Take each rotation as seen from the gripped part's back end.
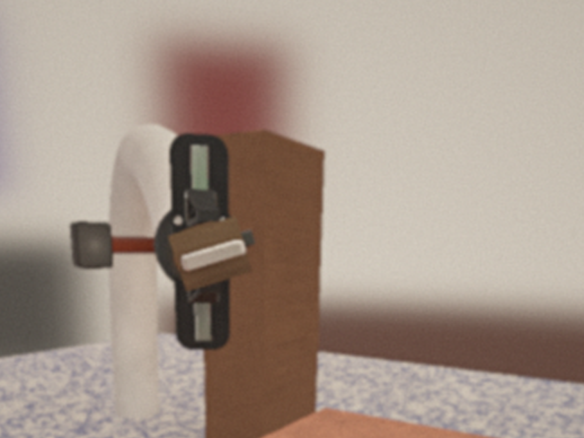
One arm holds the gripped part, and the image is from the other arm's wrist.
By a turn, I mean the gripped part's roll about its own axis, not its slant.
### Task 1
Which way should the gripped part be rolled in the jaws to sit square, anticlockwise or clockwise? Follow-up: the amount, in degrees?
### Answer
anticlockwise, 17.1 deg
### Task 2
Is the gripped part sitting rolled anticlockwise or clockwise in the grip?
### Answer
clockwise
